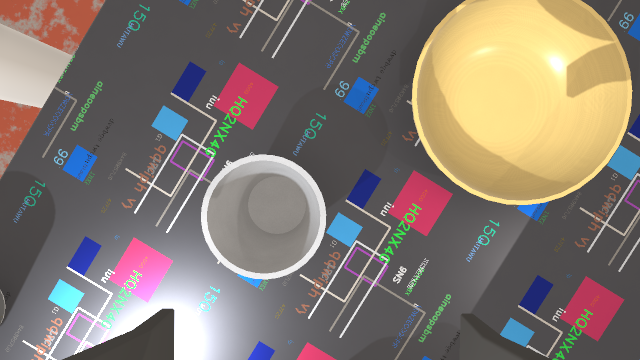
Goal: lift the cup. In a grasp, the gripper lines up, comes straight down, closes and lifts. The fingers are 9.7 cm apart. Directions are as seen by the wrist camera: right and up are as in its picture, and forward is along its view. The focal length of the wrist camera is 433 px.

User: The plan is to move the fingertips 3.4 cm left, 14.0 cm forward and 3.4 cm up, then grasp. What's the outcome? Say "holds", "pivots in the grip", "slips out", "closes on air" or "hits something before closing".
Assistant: holds
